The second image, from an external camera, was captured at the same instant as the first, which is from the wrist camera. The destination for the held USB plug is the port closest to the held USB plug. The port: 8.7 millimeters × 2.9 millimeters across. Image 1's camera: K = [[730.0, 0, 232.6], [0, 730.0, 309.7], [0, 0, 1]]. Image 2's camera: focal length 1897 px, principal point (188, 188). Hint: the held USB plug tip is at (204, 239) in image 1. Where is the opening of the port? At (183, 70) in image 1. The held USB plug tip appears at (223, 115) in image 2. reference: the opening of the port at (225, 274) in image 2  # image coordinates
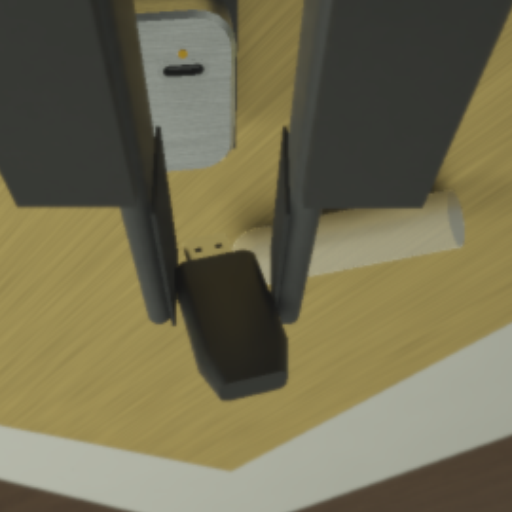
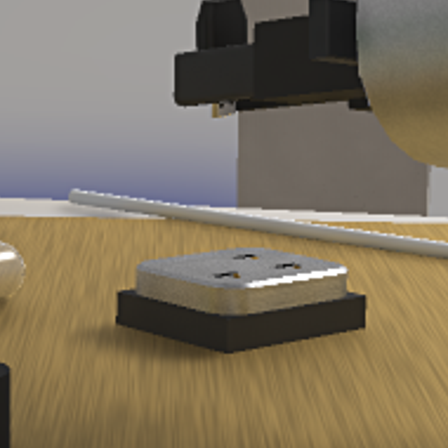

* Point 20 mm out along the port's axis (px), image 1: (192, 137)

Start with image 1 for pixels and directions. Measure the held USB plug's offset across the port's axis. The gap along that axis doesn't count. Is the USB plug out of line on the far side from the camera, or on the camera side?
On the far side from the camera, 2.3 mm.

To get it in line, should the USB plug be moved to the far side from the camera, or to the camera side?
To the camera side, 2.3 mm.
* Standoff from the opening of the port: 43.5 mm
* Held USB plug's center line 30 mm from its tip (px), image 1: (250, 375)

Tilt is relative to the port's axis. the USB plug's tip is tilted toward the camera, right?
no

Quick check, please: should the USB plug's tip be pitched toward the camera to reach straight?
Yes
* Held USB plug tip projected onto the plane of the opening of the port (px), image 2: (220, 273)

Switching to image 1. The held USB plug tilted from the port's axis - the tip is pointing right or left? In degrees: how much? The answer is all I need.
Left, 8°

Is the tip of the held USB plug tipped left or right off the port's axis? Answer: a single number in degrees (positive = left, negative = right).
8
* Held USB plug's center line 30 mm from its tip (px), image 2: (221, 6)
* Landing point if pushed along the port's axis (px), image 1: (183, 79)

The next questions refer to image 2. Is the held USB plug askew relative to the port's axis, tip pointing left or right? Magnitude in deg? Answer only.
Right, 2°

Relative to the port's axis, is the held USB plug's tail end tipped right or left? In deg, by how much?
Left, 2°
